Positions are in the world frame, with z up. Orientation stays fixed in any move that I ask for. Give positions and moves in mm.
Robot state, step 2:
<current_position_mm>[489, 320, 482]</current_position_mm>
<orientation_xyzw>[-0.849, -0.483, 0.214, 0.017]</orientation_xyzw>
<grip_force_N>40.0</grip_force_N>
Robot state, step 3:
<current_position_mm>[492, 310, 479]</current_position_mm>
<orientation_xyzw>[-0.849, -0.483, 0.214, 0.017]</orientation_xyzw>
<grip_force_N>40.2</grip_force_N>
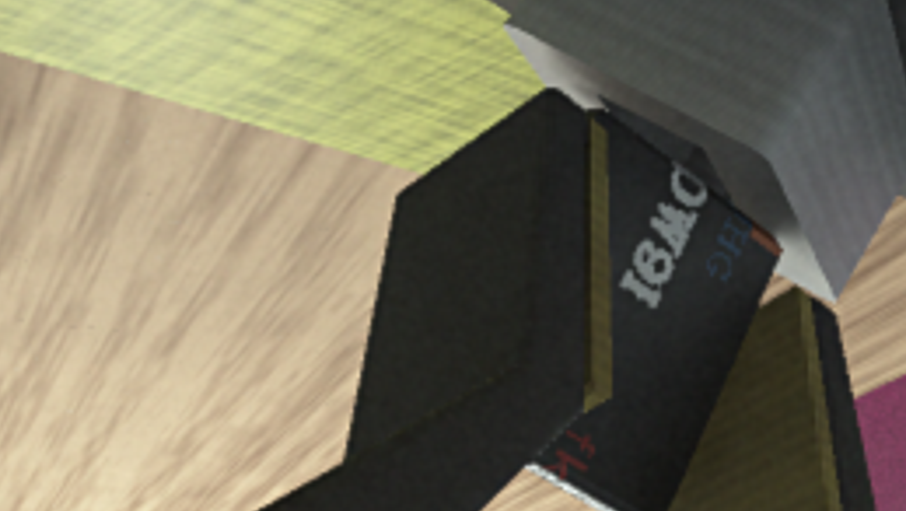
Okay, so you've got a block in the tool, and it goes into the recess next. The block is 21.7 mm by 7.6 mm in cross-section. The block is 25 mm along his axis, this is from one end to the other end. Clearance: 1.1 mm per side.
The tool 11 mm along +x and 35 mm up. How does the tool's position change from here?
[11, 0, 35]
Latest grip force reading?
40.2 N
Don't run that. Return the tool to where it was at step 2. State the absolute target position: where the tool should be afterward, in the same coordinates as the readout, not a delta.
[489, 320, 482]
